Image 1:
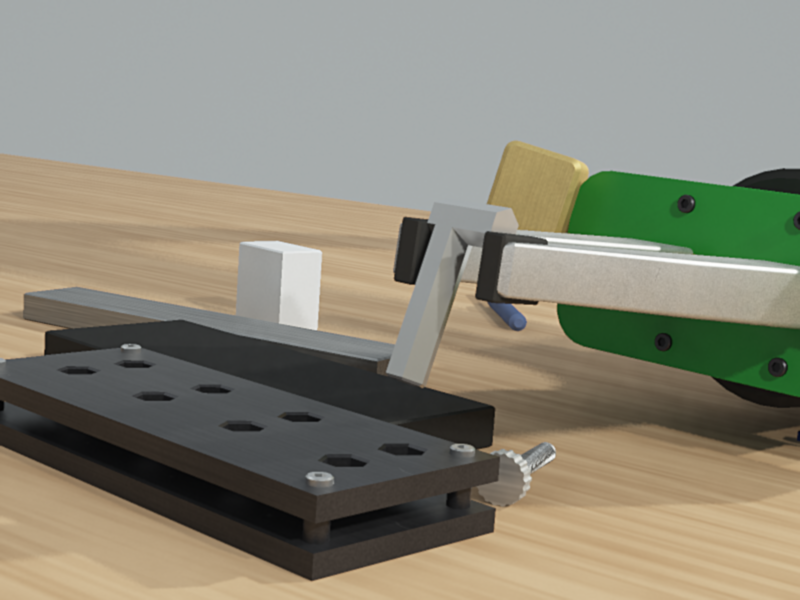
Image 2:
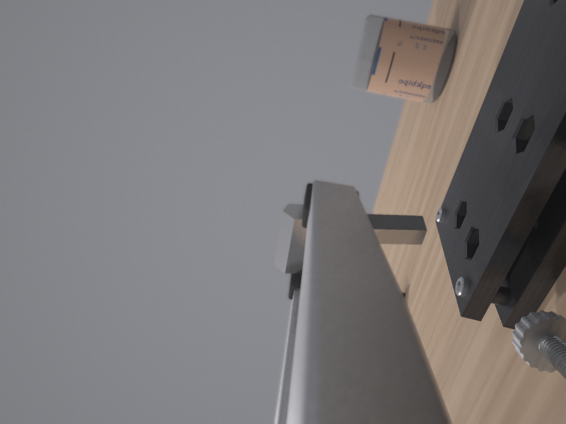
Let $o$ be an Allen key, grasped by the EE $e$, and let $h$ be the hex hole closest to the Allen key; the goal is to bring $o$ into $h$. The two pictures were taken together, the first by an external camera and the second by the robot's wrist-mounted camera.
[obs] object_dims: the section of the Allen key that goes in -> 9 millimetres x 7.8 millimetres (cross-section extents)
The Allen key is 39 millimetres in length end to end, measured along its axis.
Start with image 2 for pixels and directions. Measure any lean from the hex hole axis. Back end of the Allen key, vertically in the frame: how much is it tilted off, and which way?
10°, down
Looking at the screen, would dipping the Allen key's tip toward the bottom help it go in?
Yes
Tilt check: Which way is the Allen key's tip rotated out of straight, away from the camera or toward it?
The tip is rotated 18° away from the camera.
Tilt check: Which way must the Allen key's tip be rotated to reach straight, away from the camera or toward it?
The tip must be rotated 18° toward the camera.
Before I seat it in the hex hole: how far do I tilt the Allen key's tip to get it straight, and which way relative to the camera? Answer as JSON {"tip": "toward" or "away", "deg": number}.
{"tip": "toward", "deg": 18}
